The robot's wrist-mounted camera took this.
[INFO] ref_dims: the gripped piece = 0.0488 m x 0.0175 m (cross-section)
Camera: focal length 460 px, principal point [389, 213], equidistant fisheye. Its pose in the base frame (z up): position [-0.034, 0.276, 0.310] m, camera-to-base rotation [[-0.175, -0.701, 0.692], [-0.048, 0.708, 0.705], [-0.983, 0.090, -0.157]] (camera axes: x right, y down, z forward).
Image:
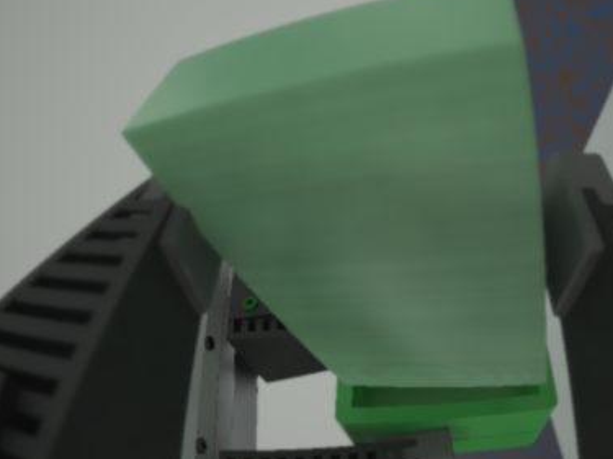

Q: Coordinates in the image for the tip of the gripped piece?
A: [444, 353]
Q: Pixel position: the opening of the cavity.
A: [444, 370]
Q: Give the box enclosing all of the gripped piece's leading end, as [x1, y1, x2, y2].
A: [345, 316, 546, 385]
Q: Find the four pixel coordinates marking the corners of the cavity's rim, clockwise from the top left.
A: [354, 343], [528, 330], [540, 394], [351, 407]
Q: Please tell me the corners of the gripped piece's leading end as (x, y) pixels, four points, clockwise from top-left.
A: [356, 324], [544, 316], [546, 384], [345, 385]
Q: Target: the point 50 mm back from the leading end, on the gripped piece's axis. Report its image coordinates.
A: [381, 221]
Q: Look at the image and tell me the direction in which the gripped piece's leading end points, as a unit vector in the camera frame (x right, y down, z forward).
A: [0.29, 0.65, 0.70]
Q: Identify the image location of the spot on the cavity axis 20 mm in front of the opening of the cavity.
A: [443, 337]
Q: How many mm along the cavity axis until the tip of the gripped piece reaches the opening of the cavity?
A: 17.9 mm
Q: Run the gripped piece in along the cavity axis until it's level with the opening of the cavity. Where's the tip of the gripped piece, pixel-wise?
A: [444, 381]
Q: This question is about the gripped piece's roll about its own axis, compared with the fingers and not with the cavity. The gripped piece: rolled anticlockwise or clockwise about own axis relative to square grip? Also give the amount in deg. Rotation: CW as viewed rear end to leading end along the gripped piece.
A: Clockwise, 8°
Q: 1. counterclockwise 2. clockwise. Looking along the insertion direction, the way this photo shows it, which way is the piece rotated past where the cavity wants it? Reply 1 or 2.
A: 2
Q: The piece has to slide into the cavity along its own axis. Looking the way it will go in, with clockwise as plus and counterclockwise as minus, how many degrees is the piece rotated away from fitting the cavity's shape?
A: +8°
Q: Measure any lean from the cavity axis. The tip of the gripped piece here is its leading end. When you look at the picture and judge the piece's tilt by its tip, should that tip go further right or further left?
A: The tip should go further left.
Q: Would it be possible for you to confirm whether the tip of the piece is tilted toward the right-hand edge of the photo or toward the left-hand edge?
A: It is tilted toward the right-hand edge.
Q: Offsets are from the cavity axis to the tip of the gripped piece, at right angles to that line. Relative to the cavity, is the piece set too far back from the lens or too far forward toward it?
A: Too far forward toward the lens, 3.5 mm.
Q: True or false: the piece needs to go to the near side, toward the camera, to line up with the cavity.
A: False
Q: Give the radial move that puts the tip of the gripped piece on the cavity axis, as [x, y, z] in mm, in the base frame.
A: [3.5, -0.1, -0.7]
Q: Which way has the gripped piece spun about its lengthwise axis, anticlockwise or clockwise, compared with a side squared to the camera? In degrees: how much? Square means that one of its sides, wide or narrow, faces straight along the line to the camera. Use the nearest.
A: Clockwise, 27°
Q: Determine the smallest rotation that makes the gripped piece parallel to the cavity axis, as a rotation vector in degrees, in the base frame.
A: [11, 0, -1]
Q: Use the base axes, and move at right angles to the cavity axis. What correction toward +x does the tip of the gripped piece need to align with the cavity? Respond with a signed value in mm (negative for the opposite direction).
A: 3.5
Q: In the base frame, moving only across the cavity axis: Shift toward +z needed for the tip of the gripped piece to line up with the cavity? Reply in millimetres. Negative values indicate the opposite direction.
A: -0.7
